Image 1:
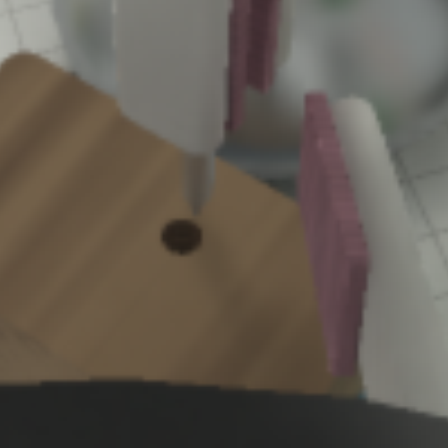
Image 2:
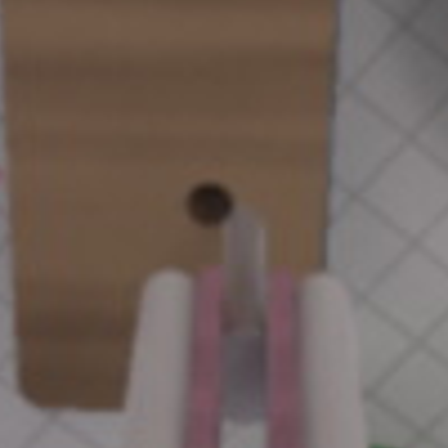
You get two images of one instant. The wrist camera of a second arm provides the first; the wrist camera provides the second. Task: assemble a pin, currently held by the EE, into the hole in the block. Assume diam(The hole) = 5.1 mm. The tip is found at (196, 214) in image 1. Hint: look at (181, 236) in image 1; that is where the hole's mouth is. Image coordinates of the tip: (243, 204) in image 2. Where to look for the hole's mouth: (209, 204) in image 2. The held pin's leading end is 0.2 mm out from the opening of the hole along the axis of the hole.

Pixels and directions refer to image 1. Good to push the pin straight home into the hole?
No. Shift the pin 1.8 mm to the left and 3.1 mm toward the viewer. Then slide it straight in.
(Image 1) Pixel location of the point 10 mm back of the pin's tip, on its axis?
(197, 169)
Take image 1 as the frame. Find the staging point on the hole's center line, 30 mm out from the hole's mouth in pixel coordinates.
(181, 93)
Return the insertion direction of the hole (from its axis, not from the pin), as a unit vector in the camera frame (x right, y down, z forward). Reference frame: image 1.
[0.05, 0.54, 0.84]
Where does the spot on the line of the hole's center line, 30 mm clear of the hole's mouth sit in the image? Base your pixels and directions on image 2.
(200, 334)
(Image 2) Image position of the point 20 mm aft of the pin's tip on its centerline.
(244, 285)
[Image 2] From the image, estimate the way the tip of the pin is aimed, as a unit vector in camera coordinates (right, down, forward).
[0.01, -0.48, 0.88]
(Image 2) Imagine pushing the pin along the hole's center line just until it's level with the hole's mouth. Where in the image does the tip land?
(243, 203)
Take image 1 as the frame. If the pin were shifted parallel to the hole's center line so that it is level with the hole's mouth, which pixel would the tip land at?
(196, 214)
